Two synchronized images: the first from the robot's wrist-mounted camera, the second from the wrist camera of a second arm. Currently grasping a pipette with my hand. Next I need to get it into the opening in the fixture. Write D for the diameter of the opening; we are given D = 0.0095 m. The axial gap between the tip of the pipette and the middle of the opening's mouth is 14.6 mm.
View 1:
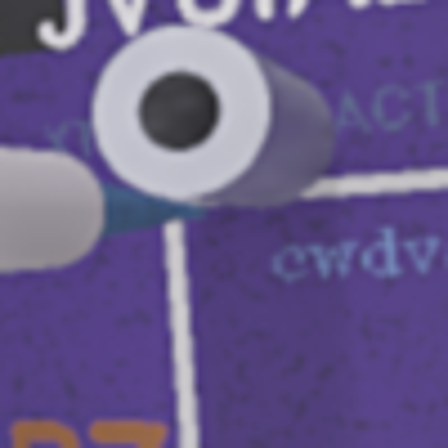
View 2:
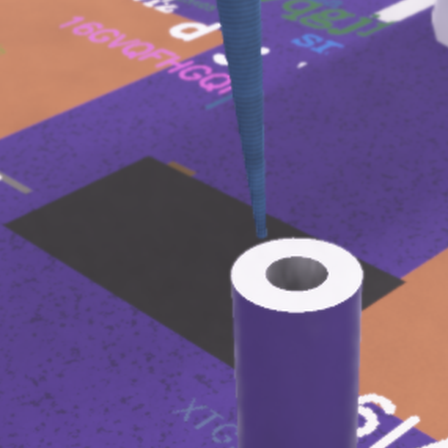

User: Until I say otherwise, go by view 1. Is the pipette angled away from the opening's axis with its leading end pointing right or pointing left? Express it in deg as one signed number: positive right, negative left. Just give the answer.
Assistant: 4

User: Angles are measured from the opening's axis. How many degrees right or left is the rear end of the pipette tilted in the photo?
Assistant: 4° left.

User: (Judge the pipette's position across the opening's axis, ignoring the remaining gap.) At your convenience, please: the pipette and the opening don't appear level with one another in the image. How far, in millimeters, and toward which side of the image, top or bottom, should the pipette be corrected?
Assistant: Toward the top, 11.9 mm

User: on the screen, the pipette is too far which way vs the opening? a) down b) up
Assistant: a

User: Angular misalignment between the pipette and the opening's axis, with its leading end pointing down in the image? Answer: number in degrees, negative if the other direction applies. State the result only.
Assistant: -1
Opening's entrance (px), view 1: (178, 111)
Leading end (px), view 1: (200, 211)
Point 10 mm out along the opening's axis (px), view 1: (155, 103)
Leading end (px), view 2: (261, 235)
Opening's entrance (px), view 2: (296, 273)
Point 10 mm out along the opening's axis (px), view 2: (296, 217)
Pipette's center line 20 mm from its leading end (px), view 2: (248, 101)
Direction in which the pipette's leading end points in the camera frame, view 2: [0.12, 0.86, 0.49]
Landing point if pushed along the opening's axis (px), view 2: (263, 322)
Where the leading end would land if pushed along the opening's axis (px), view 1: (232, 214)

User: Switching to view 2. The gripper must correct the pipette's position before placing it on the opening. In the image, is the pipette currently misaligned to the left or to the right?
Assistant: To the left
